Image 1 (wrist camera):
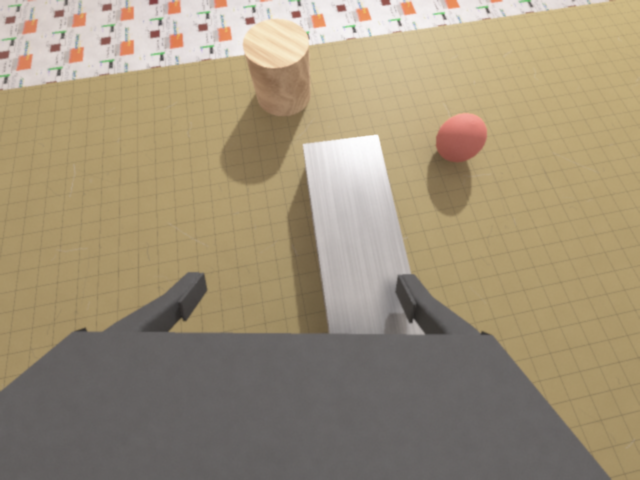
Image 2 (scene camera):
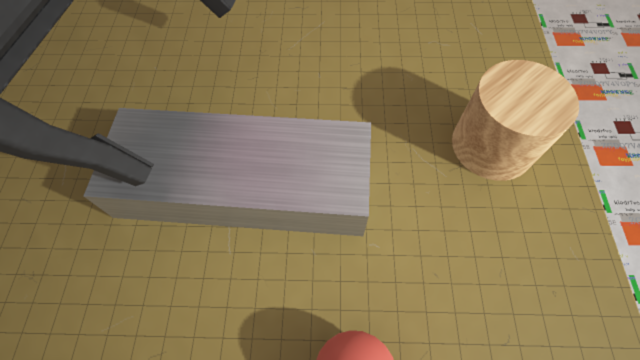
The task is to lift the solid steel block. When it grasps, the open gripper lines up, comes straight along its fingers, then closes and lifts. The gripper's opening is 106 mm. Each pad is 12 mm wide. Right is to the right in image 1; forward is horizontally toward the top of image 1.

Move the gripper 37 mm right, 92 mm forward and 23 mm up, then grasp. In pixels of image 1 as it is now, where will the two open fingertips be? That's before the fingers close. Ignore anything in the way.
[273, 115] and [457, 117]

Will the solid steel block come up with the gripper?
No.
